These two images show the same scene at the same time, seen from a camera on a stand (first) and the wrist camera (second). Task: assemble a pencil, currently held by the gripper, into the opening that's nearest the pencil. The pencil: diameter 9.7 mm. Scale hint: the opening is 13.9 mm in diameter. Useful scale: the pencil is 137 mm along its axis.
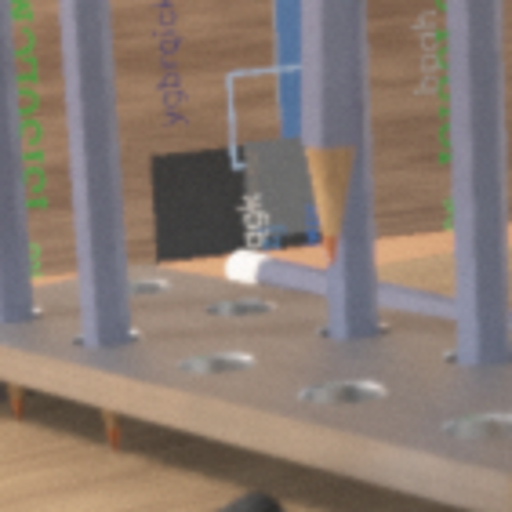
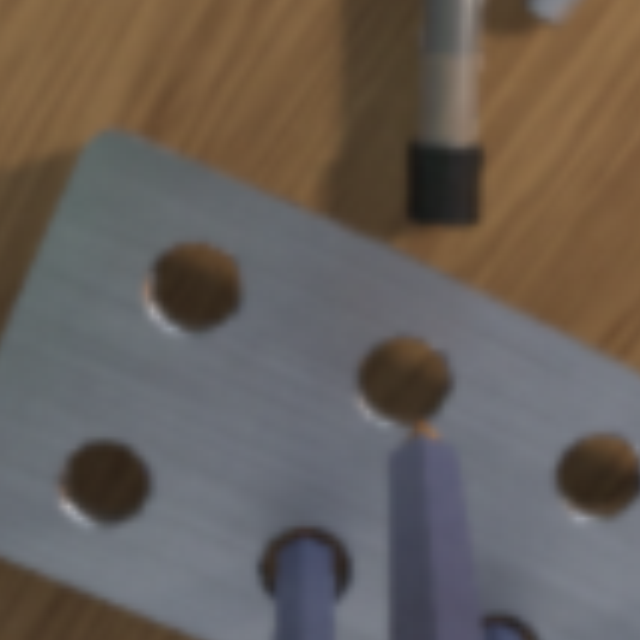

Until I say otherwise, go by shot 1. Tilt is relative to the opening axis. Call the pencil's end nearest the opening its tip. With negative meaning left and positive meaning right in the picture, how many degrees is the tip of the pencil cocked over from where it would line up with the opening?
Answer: -2°
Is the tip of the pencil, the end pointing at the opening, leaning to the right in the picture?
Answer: No
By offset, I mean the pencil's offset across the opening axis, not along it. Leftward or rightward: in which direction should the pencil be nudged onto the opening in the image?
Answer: Rightward
